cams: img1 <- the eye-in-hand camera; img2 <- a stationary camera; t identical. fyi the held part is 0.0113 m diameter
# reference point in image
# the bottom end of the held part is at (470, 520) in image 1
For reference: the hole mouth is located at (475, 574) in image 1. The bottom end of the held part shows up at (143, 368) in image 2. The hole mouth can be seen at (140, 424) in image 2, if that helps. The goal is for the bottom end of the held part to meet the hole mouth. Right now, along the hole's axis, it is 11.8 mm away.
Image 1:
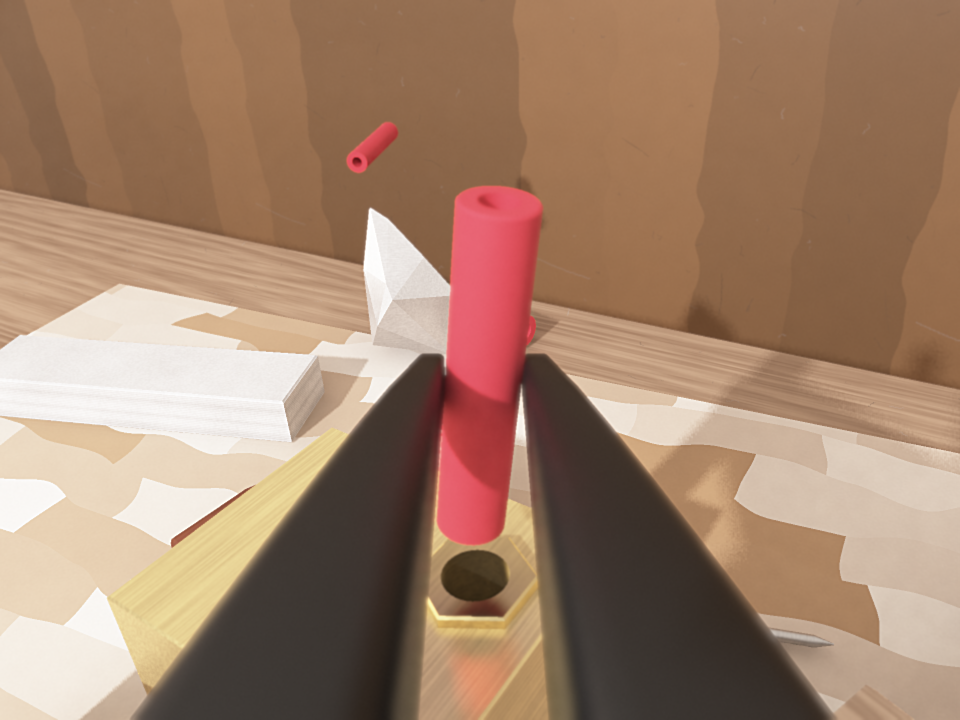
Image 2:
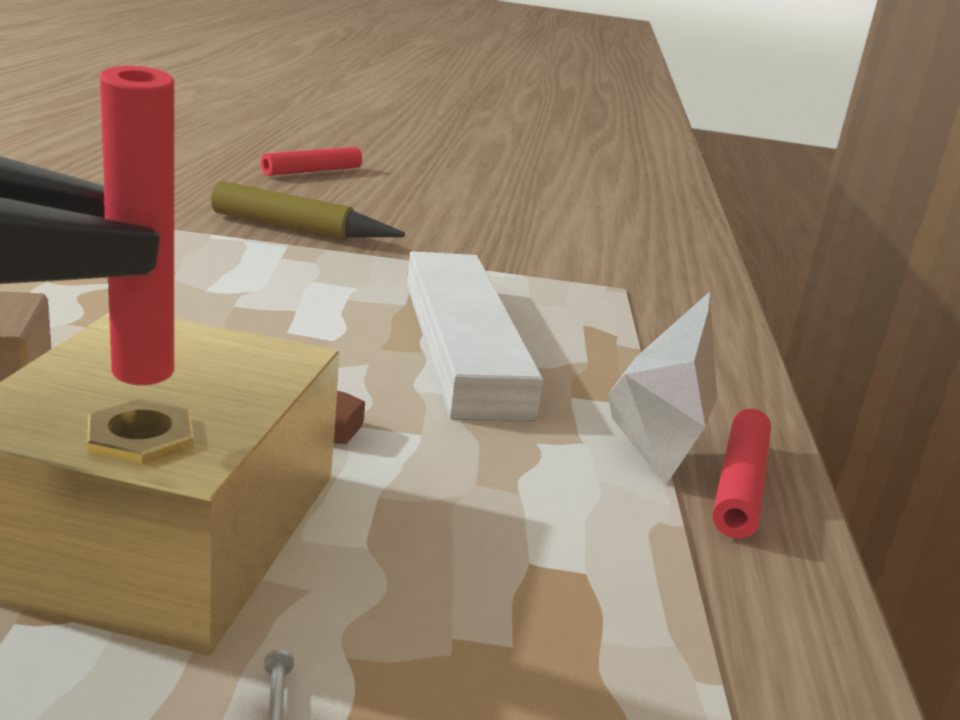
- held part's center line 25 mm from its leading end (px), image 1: (482, 395)
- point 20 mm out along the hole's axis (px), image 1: (467, 485)
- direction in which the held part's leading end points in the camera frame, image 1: [-0.07, 0.84, 0.53]
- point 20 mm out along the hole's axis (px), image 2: (138, 328)
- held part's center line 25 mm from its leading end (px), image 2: (140, 249)
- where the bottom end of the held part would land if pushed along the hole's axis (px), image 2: (144, 423)
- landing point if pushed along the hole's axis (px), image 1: (474, 571)
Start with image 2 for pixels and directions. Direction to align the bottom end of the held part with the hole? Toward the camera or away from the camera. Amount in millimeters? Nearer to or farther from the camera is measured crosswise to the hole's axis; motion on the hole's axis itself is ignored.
0.1 mm toward
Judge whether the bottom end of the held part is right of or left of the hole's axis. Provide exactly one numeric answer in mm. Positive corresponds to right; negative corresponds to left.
0.7
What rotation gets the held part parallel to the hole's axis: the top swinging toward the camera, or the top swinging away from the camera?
away
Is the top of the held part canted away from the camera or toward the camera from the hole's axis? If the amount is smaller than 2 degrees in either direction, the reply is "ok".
toward
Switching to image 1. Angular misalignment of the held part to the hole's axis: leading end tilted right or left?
left
